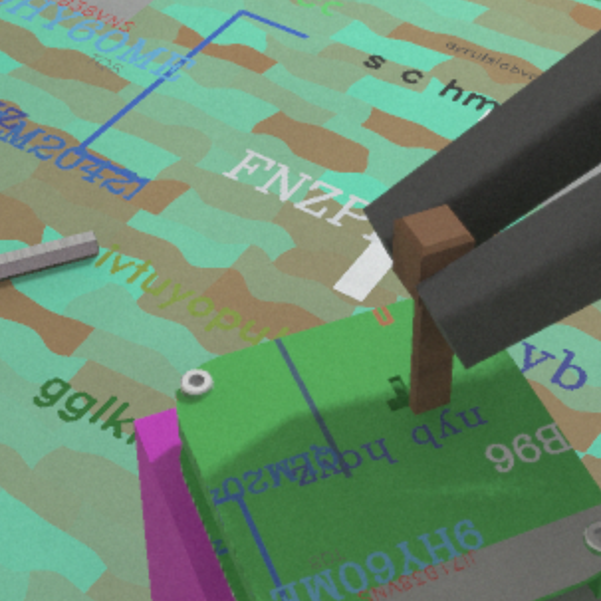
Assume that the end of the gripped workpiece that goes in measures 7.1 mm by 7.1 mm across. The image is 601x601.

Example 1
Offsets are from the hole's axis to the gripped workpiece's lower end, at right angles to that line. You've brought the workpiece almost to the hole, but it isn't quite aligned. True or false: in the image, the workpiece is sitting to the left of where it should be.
False

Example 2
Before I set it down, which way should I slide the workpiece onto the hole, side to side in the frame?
Left

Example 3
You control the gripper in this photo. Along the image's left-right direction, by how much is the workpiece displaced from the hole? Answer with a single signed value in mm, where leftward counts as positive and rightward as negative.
-4.1 mm

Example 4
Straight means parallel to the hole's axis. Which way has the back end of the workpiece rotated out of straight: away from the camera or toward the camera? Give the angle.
Away from the camera, 2°

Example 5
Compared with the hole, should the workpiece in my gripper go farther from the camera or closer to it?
It should go farther from the camera.

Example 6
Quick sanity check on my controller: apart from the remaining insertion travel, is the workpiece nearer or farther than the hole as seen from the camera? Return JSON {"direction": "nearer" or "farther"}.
{"direction": "nearer"}
